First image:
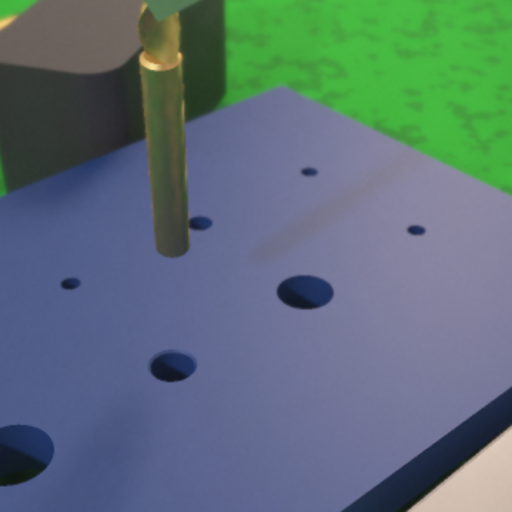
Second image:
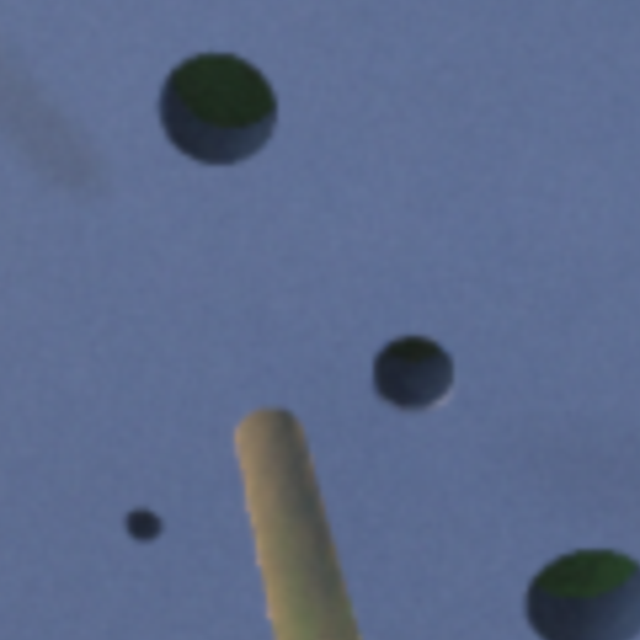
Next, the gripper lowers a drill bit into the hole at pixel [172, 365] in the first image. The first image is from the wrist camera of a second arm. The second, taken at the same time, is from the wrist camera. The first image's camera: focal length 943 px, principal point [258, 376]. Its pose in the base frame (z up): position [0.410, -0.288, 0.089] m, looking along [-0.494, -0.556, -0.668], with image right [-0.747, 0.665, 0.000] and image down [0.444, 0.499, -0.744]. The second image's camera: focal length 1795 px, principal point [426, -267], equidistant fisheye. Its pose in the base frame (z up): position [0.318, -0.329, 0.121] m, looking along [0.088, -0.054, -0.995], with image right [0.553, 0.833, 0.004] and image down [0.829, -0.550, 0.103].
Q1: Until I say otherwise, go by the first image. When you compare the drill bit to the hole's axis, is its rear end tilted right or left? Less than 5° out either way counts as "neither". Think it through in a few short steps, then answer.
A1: Leading end at [172, 248]
20 mm back along its center line: [163, 106]
If it were straight, that would be at [161, 88]
The difference has a component of 0.8 px right
At about 9.72 px/mm, that's 0.8 / 9.72 = 0.1 mm
Its rear end leans asin(0.1 / 20) = 0° that way
So: neither
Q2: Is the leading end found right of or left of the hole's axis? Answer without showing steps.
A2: right
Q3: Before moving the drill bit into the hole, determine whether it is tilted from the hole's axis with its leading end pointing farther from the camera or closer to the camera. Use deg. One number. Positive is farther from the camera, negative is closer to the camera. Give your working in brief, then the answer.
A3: If it were straight, the drill bit would be seen about 56° from end-on
It's seen about 46° from end-on
Its rear end leans 56 - 46 = 10° closer to the camera, so its leading end points farther from the camera
So: 10
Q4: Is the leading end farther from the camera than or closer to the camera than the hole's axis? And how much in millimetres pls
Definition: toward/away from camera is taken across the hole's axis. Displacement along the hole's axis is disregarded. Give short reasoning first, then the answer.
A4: The first image: leading end at [172, 248], hole at [172, 365]
The second image: leading end at [269, 434], hole at [413, 374]
Let g be the gap along the axis, d the offset away from the first image's camera, and s the offset to the right in the first image
s ≈ 1.1 mm
In the first image it looks 13.9 mm out along the axis: 0.75 g + 0.66 d = 13.9
In the second image it looks -8.5 mm across the axis (right is positive): -1.0 d + 0.02 s = -8.5
Solving: g = 11.0 mm, d = 8.5 mm
So: farther, 8.5 mm
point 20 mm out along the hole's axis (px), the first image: [161, 222]
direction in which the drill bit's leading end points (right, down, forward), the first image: [-0.02, 0.61, 0.79]
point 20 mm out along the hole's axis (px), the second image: [411, 531]
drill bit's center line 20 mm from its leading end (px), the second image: [312, 617]
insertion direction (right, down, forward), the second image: [0.00, -0.10, 0.99]
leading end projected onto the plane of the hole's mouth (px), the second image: [282, 355]
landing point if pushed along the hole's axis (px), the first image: [178, 320]
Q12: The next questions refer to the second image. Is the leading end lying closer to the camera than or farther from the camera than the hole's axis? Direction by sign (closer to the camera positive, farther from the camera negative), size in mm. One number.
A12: 0.6
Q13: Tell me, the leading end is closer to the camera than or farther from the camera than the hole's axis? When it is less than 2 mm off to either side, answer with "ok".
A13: ok
